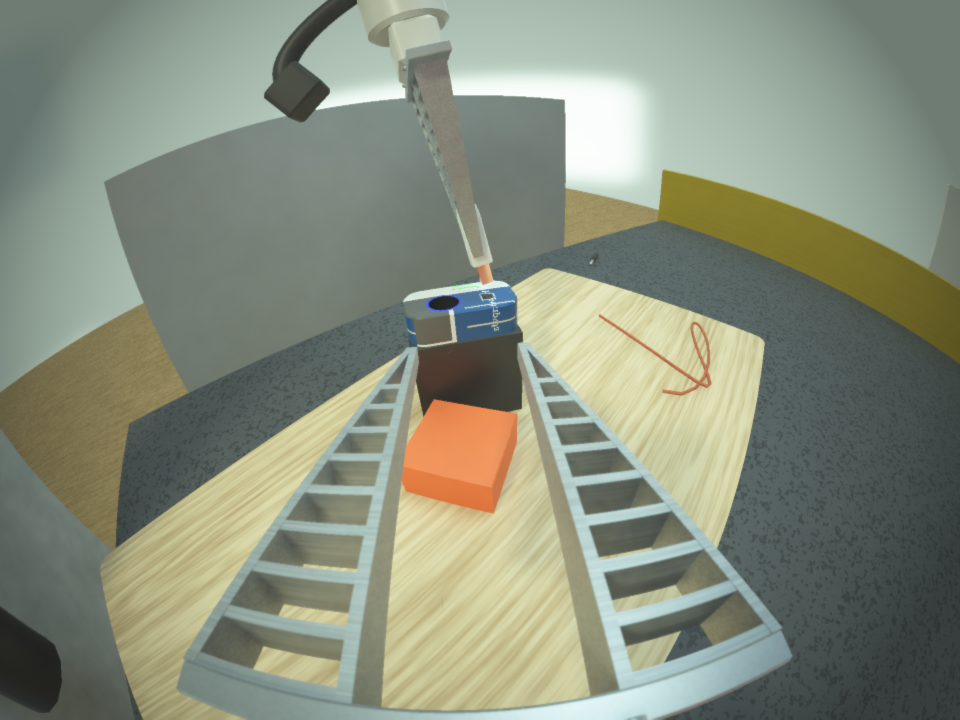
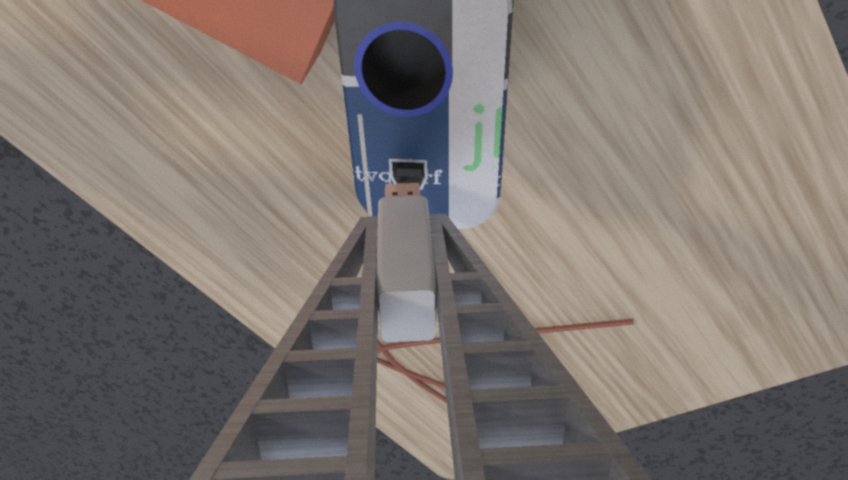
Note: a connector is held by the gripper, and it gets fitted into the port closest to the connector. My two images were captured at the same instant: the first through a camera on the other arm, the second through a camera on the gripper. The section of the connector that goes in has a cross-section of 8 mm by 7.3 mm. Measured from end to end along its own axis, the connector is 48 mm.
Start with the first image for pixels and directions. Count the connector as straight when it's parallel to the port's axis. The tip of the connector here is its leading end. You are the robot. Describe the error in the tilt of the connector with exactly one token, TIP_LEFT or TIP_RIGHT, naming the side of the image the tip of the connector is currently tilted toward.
TIP_RIGHT
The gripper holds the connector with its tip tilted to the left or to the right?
The tip is tilted to the right.
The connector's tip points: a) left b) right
b
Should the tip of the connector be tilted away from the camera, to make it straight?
Yes
